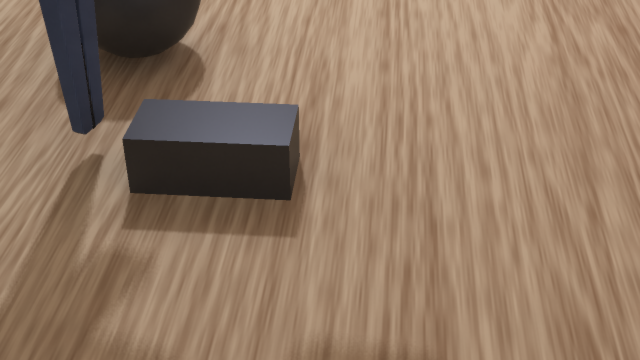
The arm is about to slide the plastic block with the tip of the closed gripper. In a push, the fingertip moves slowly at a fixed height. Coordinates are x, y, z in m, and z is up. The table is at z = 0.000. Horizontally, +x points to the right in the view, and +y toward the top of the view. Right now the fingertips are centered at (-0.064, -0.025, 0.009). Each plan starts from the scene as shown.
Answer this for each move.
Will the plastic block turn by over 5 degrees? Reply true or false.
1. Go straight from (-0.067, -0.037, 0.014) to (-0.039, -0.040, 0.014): false
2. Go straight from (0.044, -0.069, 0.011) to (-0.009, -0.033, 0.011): true
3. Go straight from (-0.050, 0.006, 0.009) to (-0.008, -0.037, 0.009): true
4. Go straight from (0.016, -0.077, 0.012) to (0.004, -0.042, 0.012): true
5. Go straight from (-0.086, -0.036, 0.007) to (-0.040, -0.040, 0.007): false
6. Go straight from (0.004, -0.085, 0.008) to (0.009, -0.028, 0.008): true
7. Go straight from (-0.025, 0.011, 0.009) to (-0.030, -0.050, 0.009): true
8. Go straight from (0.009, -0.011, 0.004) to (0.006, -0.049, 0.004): true
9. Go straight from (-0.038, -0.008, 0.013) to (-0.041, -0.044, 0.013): true
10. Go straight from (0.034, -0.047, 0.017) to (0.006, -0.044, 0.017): false
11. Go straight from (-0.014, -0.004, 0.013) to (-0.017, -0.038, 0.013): false
